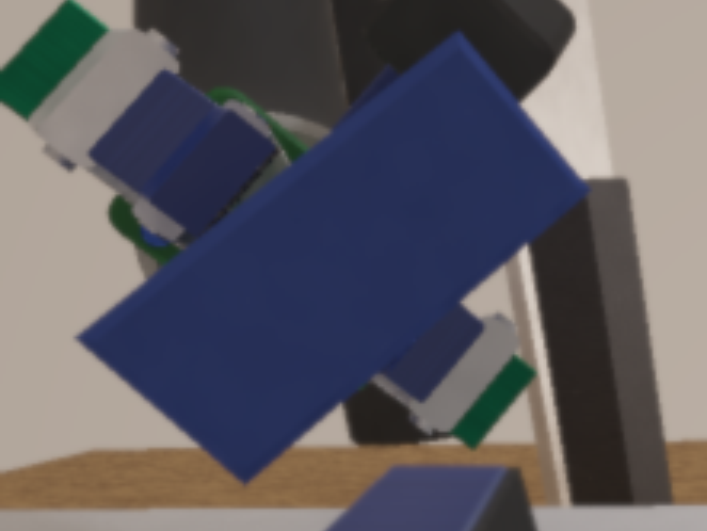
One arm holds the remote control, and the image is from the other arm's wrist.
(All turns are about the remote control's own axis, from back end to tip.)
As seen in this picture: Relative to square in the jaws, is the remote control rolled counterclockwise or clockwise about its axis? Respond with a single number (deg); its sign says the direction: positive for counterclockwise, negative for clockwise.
-8.6
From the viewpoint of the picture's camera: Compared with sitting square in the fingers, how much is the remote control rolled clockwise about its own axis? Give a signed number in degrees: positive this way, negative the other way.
8.6
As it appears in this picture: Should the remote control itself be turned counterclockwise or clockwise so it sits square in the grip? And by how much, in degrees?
counterclockwise, 8.6 deg
